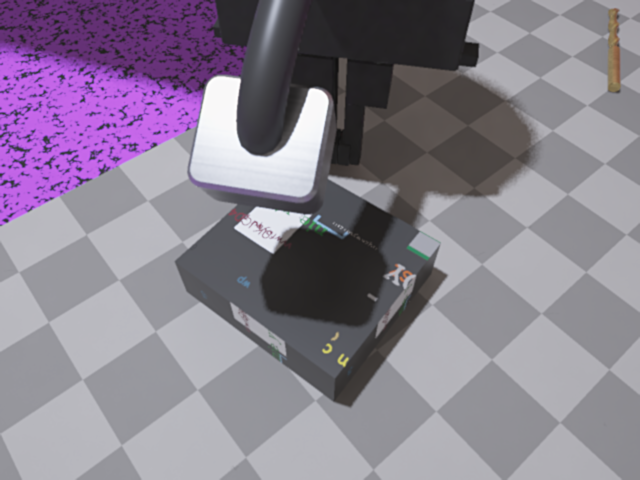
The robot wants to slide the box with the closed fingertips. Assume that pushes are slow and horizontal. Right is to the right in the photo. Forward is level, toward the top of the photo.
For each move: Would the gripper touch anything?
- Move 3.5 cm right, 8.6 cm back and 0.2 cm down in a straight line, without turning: Yes
